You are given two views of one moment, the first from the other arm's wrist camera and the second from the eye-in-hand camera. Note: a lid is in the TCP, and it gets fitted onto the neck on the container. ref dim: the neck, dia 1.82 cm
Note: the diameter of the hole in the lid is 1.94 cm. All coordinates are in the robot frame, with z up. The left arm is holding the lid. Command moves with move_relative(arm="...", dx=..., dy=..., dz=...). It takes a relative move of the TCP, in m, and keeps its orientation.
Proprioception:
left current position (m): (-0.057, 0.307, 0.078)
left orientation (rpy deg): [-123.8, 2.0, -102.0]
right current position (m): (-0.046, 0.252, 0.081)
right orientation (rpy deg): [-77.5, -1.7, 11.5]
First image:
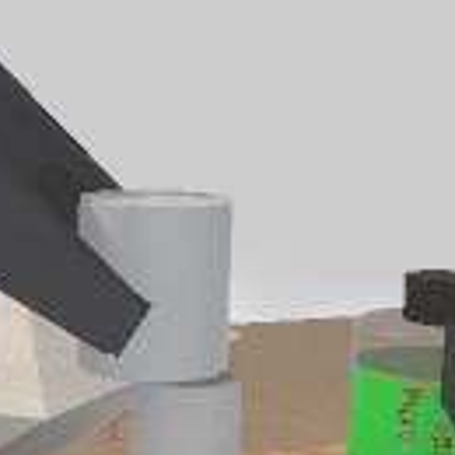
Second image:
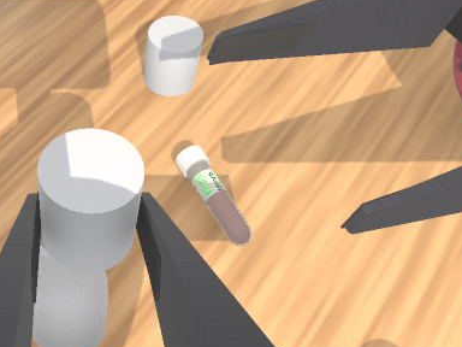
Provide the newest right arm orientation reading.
[-77.5, -1.7, 11.5]
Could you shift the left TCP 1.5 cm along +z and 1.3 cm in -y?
move_relative(arm="left", dx=0.000, dy=-0.013, dz=0.015)
